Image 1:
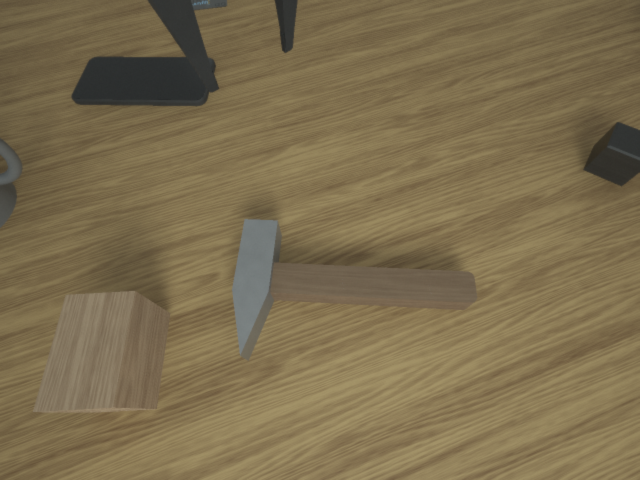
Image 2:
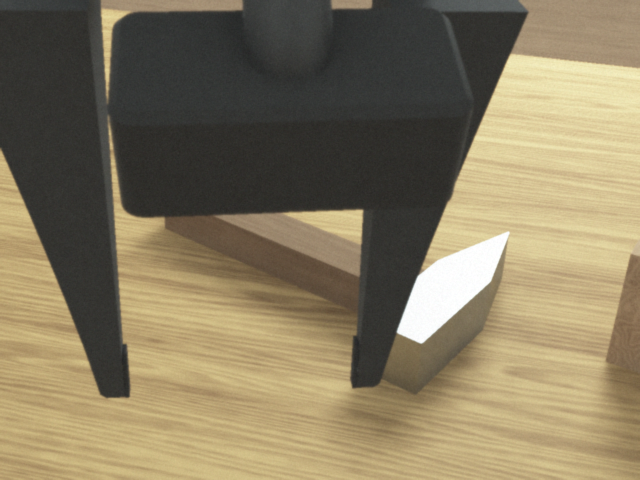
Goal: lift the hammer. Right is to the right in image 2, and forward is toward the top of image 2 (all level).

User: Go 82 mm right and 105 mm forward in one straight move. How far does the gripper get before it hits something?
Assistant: All the way
